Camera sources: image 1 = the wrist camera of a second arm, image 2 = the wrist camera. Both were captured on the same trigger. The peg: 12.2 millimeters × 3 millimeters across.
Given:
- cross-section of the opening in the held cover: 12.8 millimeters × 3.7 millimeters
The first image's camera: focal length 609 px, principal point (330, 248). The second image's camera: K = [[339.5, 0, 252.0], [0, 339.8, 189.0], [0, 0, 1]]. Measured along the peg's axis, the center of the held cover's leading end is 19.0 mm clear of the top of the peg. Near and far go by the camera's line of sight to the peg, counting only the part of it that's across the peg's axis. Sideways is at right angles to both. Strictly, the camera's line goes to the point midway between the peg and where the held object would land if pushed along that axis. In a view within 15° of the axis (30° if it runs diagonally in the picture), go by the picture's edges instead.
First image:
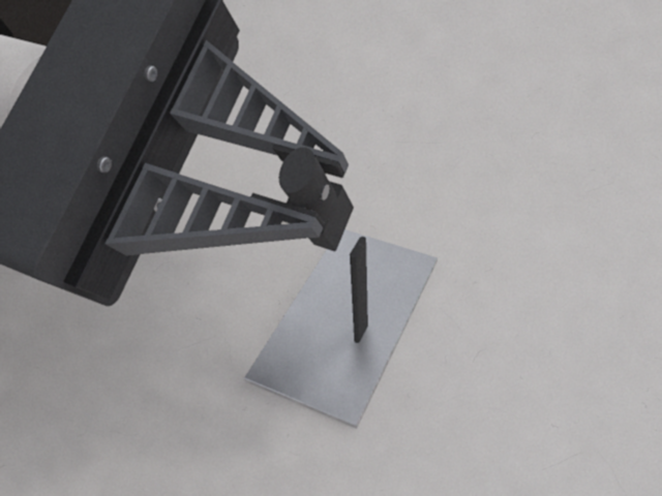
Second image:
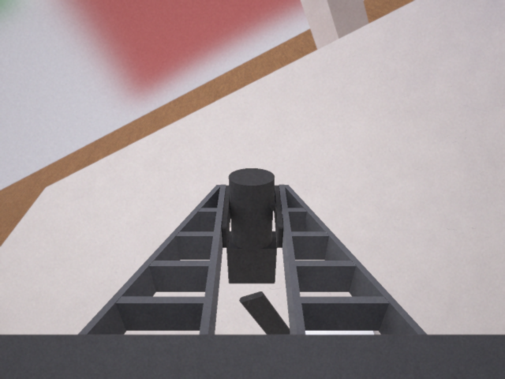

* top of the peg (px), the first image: (357, 246)
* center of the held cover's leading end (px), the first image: (333, 225)
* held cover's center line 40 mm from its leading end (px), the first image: (304, 181)
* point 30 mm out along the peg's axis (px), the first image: (355, 190)
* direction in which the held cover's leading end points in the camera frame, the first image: [0.23, 0.31, 0.92]
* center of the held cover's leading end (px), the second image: (251, 274)
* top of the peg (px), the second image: (251, 296)
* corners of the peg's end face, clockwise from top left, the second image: (239, 297), (262, 290), (263, 296), (239, 303)
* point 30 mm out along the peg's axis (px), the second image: (219, 256)
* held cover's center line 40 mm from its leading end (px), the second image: (251, 196)
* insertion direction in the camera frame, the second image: [0.43, 0.73, 0.53]
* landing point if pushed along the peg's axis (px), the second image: (270, 300)
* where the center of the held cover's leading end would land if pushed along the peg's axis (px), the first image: (336, 259)
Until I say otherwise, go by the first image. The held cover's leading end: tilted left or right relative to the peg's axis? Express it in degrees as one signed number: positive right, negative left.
+11
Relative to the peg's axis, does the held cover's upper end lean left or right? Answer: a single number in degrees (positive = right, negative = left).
-11
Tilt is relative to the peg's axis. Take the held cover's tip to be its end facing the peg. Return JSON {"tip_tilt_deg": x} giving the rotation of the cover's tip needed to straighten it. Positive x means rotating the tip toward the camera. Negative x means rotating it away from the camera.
{"tip_tilt_deg": 23}
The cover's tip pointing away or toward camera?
away
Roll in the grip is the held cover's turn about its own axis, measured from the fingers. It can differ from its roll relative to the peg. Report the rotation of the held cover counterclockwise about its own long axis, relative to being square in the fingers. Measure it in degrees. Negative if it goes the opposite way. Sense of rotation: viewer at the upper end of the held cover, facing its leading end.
0
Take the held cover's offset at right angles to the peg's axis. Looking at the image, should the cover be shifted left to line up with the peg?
No
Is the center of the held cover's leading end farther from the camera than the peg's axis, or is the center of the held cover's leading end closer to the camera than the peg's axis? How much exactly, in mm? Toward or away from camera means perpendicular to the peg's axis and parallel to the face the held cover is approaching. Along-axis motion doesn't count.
closer, 6.2 mm
